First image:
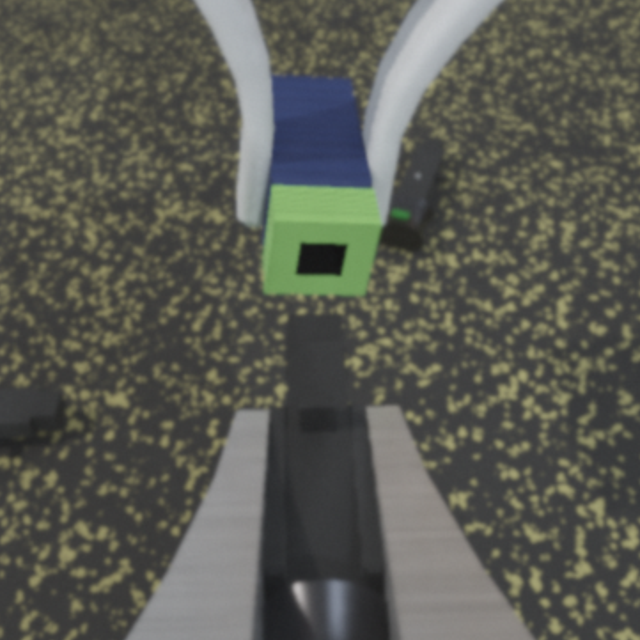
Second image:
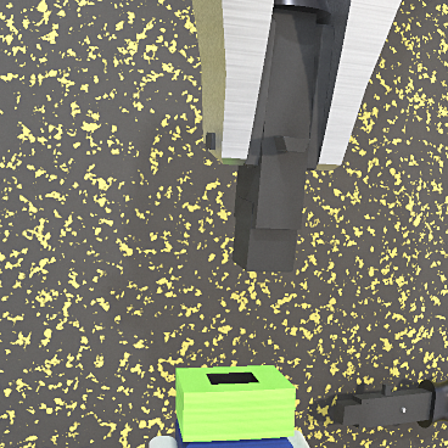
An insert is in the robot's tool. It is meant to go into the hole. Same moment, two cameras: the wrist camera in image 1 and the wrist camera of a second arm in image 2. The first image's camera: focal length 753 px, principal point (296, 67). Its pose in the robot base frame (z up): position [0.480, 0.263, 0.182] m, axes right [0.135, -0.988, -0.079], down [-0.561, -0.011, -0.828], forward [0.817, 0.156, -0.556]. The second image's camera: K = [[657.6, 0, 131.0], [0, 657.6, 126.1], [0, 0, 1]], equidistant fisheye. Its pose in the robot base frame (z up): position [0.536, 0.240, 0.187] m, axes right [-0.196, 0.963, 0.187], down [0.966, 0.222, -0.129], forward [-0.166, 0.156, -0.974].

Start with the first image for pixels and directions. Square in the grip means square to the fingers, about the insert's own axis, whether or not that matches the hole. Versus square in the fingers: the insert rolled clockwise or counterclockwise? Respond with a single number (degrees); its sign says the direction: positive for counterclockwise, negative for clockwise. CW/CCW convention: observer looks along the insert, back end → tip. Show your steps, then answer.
Across its tip, its midline runs from (288, 334) to (341, 332)
Square in the fingers, that would run from (288, 334) to (341, 332)
So it's rolled about 0°
Answer: 0

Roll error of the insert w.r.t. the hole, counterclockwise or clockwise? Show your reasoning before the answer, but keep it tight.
Across its tip, its midline runs from (288, 334) to (341, 332)
Matched to the hole, that would run from (288, 331) to (341, 335)
So it's rolled about 8° counterclockwise
Answer: Counterclockwise

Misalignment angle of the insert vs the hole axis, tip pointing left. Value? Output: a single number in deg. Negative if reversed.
-3

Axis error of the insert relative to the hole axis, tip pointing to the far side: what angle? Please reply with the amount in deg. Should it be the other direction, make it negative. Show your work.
Tip at (315, 333)
30 mm back along its center line: (324, 597)
If it were straight, that would be at (343, 623)
The difference has a component of 23.1 px to the near side
At about 4.8 px/mm, that's 23.1 / 4.8 = 4.8 mm
Its back end leans asin(4.8 / 30) = 9° that way, so its tip points to the far side
Answer: 9

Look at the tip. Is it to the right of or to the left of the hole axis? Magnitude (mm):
1.9 mm left

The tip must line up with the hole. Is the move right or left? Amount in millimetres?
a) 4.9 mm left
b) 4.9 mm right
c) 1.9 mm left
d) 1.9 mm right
d

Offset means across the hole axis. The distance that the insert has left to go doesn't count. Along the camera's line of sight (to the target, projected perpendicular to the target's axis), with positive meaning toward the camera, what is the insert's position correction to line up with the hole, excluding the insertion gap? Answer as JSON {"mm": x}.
{"mm": -6.1}

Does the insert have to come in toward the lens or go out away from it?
out
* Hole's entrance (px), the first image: (321, 259)
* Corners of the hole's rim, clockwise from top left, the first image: (300, 242), (348, 243), (341, 276), (295, 275)
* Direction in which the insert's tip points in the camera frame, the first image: [0.00, -0.43, 0.90]
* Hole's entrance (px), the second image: (232, 378)
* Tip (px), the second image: (261, 266)
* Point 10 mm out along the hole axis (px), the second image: (232, 310)
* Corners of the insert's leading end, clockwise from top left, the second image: (231, 261), (275, 262), (292, 272), (246, 271)
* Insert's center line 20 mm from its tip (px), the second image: (274, 117)
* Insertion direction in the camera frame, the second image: [0.00, 0.99, -0.14]
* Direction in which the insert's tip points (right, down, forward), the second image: [-0.08, 1.00, 0.01]
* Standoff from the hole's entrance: 16.6 mm
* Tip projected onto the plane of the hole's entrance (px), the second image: (260, 386)
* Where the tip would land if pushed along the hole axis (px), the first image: (304, 231)
